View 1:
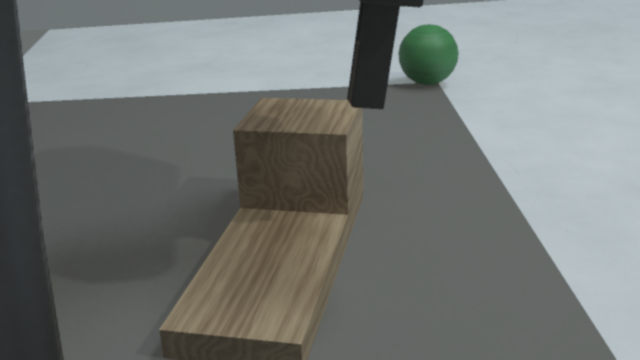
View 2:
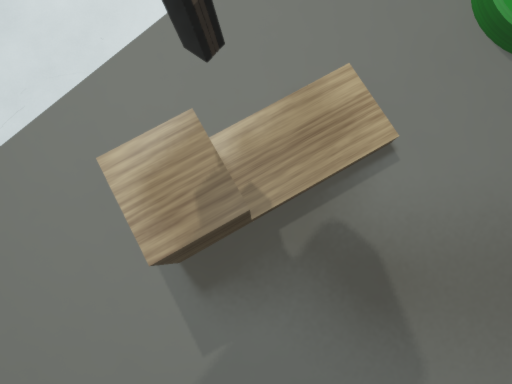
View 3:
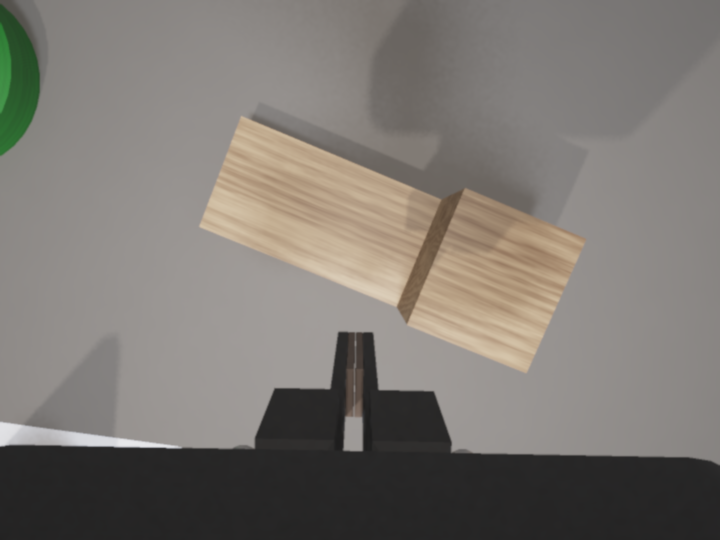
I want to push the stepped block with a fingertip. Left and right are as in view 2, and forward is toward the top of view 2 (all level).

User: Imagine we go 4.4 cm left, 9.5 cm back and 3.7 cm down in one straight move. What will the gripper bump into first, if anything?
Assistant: The stepped block
